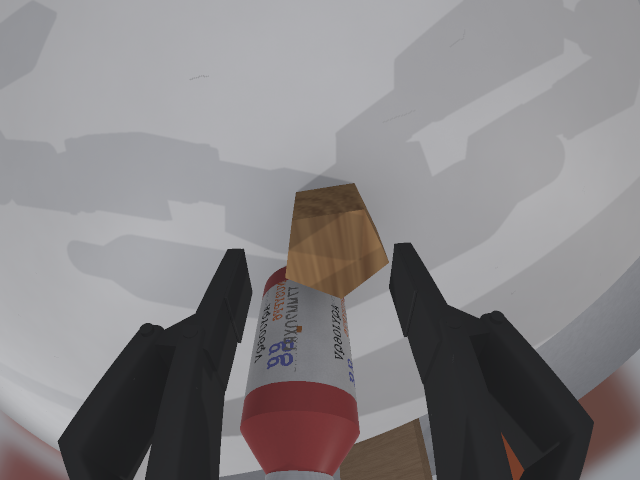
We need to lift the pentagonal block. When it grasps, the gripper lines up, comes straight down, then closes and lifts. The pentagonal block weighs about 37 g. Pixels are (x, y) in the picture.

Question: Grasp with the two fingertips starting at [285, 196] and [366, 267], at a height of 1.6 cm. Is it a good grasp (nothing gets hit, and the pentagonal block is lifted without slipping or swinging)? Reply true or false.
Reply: true
